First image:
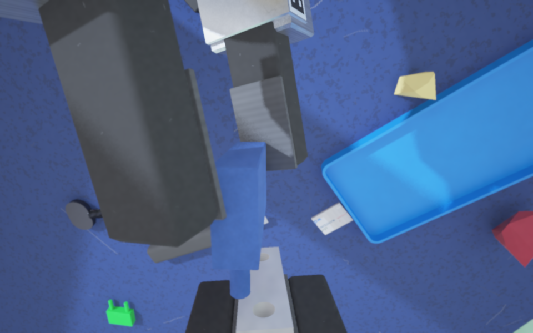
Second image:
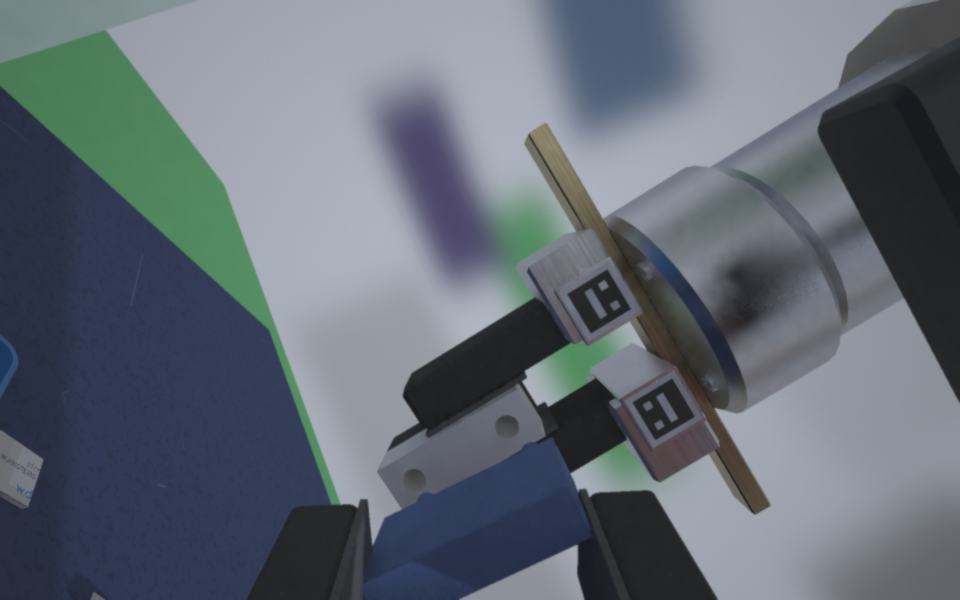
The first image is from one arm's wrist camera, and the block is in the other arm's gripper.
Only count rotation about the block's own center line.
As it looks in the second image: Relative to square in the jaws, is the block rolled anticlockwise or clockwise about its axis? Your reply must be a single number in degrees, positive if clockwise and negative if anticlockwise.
-25
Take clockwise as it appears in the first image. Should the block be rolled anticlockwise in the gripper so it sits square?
no
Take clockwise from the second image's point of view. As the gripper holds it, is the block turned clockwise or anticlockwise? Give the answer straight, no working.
anticlockwise
